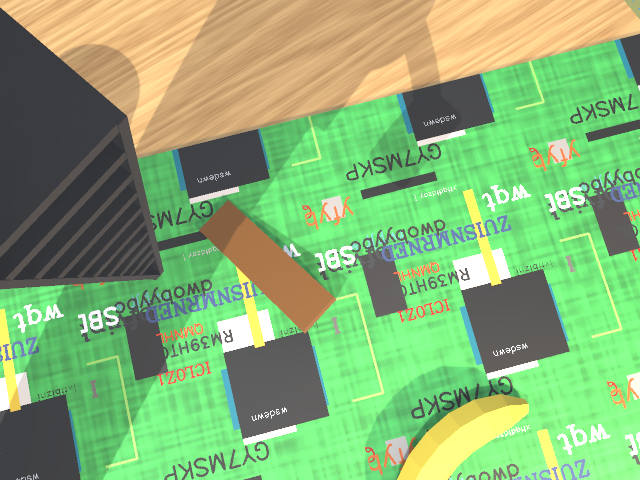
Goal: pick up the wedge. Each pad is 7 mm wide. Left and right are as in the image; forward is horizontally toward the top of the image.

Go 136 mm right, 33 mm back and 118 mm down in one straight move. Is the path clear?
Yes
